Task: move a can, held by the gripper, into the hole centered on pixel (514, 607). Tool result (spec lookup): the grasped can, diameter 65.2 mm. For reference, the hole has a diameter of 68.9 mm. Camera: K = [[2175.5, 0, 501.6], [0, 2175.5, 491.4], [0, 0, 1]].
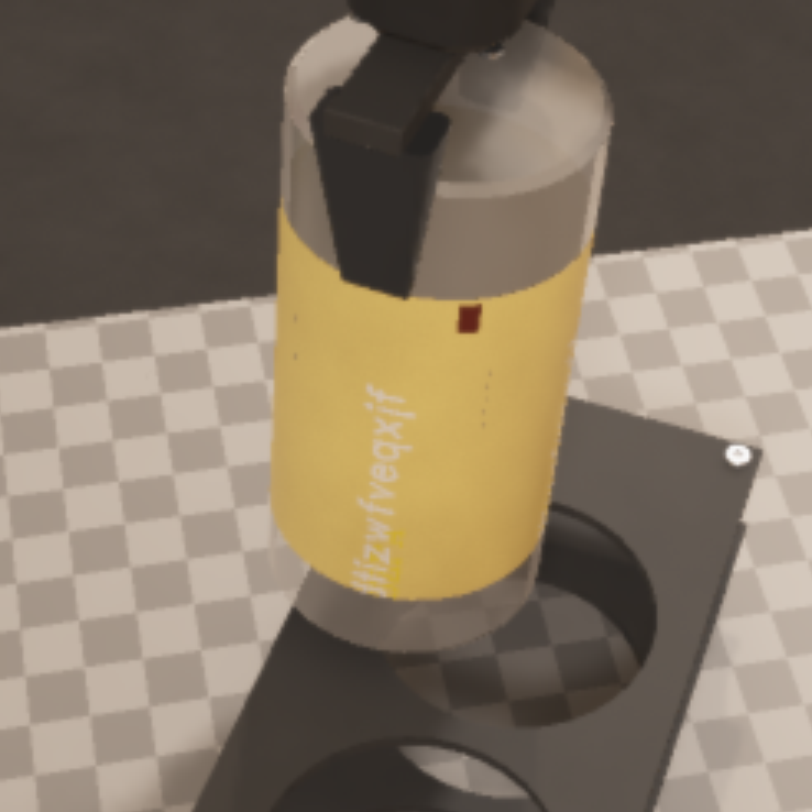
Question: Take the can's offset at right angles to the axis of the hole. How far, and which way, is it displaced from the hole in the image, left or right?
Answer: 27 mm left
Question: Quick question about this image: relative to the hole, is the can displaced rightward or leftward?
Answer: It's displaced leftward.
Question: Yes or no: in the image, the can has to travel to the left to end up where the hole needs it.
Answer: No
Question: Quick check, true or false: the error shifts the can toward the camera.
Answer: False
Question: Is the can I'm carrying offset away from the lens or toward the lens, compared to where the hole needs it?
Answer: It's offset away from the lens.
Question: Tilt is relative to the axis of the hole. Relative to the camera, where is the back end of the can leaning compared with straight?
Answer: Away from the camera
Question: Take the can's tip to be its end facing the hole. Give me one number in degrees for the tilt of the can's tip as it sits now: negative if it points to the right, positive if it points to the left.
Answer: +3°
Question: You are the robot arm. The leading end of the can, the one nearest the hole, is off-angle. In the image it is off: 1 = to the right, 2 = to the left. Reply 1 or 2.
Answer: 2
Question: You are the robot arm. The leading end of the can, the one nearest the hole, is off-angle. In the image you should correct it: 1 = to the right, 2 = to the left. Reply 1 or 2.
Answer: 1
